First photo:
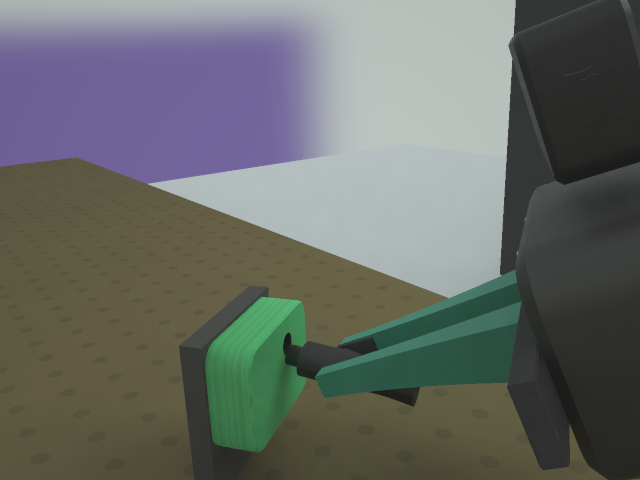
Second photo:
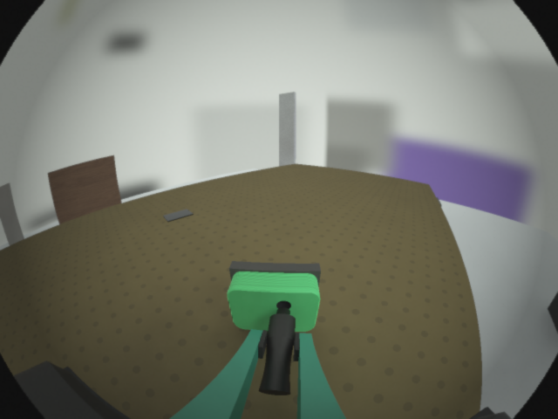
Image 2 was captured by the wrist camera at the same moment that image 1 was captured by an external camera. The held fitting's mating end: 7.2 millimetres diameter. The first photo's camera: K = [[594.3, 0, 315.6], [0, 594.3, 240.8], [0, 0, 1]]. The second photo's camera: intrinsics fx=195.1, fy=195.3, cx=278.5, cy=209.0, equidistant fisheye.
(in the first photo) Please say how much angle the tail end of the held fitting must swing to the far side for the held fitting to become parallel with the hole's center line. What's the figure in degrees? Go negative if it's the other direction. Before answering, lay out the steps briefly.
If it were straight, the held fitting would be seen about 70° from end-on
It's seen about 70° from end-on
Its tail end leans 70 - 70 = 0°
Answer: 0
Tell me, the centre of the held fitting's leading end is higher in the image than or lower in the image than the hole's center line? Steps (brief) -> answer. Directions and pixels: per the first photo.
Tip at (289, 354), hole at (287, 343)
Gap along the axis ≈ 0.5 mm
Pushed straight in, it lands at (287, 354)
Its miss has a component of 9.9 px toward the bottom of the picture
Scale that way ≈ 2.92 px/mm
Offset = 9.9 / 2.92 = 3.4 mm
Answer: lower
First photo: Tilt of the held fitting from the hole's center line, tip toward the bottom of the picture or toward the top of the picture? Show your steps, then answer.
Tip at (289, 354)
10 mm back along its center line: (315, 360)
If it were straight, that would be at (316, 357)
The difference has a component of 3.3 px toward the bottom of the picture
At about 2.97 px/mm, that's 3.3 / 2.97 = 1.1 mm
Its tail end leans asin(1.1 / 10) = 6° that way, so its tip points toward the top of the picture
Answer: up
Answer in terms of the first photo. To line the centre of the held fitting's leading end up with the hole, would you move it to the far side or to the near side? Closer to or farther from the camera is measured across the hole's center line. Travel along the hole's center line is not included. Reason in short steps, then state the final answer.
The first photo: tip at (289, 354), hole at (287, 343)
The second photo: tip at (283, 310), hole at (283, 305)
Let g be the gap along the axis, d the offset away from the first photo's camera, and s the offset downward in the first photo
s ≈ 3.4 mm
In the first photo it looks 1.1 mm out along the axis: 0.94 g + 0.34 d = 1.1
In the second photo it looks -0.1 mm across the axis (right is positive): 0.88 d - 0.48 s = -0.1
Solving: g = 0.5 mm, d = 1.7 mm
Answer: near side
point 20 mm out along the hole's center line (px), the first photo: (342, 350)
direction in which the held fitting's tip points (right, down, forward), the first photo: [-0.93, -0.17, 0.33]
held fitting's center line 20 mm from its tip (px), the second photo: (280, 343)
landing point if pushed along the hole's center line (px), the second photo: (283, 310)
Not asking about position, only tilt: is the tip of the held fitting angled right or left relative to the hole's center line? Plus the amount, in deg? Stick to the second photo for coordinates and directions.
3 degrees right
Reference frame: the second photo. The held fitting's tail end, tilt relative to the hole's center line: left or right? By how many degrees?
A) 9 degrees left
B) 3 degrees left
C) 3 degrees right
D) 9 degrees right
B
